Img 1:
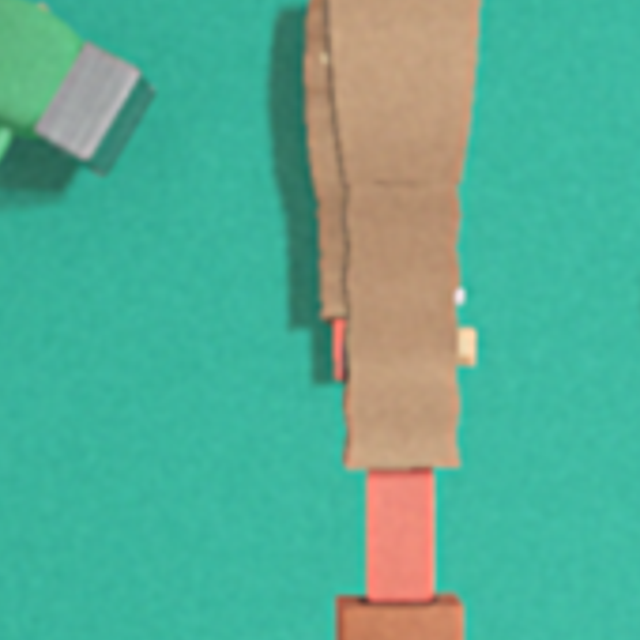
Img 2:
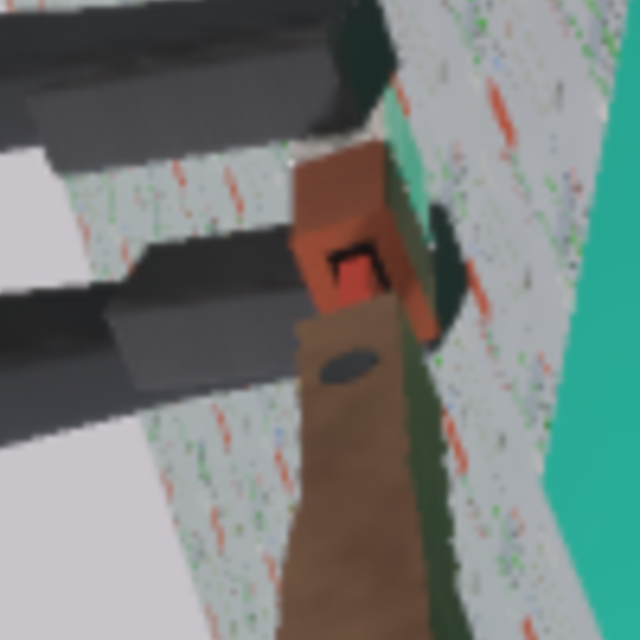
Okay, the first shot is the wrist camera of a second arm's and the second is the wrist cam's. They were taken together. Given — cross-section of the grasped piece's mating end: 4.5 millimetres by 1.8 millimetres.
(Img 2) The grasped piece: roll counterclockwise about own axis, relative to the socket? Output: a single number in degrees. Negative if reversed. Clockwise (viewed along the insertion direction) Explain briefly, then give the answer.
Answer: Across its tip, its midline runs from (351, 296) to (380, 286)
Matched to the socket, that would run from (351, 296) to (380, 286)
So it's rolled about 0°
=> 0
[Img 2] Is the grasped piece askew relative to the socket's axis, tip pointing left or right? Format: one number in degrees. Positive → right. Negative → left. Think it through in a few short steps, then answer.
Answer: Tip at (365, 291)
30 mm back along its center line: (380, 549)
If it were straight, that would be at (375, 544)
The difference has a component of 5.2 px right
At about 20.0 px/mm, that's 5.2 / 20.0 = 0.3 mm
Its rear end leans asin(0.3 / 30) = 1° that way, so its tip points left
=> -1
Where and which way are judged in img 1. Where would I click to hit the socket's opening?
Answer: (398, 600)
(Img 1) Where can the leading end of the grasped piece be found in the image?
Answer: (399, 598)
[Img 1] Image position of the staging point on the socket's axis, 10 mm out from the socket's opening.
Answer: (396, 462)
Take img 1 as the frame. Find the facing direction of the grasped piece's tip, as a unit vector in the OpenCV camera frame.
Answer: [0.00, 0.99, 0.16]
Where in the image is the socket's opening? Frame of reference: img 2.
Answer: (365, 288)
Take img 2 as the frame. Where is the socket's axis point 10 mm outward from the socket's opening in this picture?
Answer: (367, 364)
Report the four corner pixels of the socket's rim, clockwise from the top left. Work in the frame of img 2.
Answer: (329, 256), (369, 243), (400, 319), (360, 332)
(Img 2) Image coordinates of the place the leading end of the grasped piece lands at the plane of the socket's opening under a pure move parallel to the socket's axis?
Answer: (365, 289)
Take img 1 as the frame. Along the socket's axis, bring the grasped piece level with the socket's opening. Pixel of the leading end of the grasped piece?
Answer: (399, 600)
